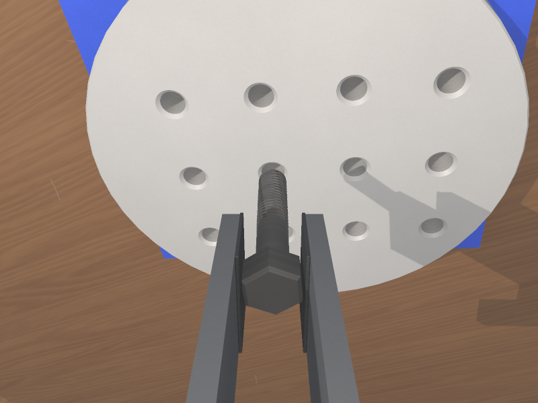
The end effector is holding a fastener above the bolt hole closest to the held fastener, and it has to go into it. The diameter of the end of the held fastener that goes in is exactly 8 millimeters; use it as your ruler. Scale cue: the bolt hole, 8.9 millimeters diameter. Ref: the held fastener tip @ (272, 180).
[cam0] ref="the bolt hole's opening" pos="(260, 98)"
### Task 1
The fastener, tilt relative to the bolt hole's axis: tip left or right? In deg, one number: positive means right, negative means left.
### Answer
-3
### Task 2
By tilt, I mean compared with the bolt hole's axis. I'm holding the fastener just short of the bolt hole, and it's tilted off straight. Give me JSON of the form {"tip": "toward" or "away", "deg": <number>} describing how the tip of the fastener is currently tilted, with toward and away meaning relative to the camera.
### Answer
{"tip": "away", "deg": 8}
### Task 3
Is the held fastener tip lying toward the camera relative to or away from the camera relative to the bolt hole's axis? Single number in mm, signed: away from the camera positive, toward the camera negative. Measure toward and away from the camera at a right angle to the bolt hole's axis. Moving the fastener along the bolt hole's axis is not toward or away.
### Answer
2
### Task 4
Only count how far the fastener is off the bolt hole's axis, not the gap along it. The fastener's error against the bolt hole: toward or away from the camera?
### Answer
Away
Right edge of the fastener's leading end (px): (285, 182)
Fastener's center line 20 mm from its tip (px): (272, 223)
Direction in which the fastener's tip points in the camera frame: [0.00, -0.58, 0.82]
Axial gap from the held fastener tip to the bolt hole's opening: 39 mm
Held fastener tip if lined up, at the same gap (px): (249, 170)
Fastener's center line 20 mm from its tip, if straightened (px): (267, 230)
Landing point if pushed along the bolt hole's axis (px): (280, 106)
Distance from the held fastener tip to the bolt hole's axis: 7 mm
